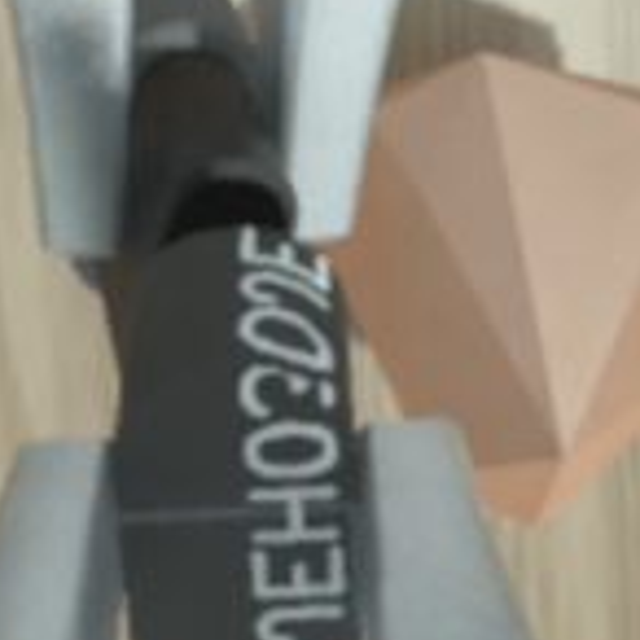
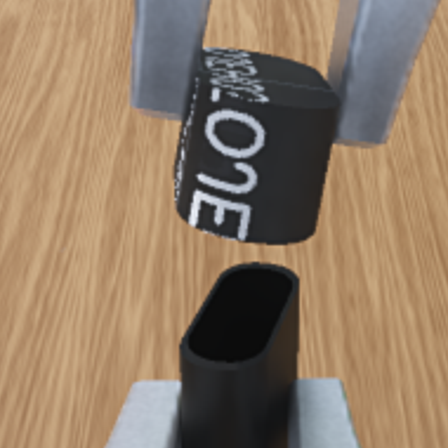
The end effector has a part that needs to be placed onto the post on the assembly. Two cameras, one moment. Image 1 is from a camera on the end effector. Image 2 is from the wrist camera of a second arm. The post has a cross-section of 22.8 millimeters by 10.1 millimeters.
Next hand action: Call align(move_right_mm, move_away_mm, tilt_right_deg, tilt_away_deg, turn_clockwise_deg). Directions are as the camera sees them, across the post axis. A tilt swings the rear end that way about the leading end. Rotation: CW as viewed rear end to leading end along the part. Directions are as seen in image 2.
align(0.2, 0.2, -10, -9, 20)
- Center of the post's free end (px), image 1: (209, 299)
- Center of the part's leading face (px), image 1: (243, 396)
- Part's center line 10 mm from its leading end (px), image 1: (241, 499)
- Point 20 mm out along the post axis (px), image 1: (254, 443)
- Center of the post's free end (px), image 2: (242, 311)
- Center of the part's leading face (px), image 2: (240, 199)
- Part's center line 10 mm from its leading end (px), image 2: (256, 113)
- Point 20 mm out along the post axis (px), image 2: (242, 152)
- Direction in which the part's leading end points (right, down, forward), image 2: [-0.18, 0.97, 0.13]
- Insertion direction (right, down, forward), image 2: [-0.01, 0.96, 0.29]
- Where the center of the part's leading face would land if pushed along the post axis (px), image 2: (241, 312)
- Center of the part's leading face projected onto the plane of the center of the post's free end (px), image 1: (212, 297)
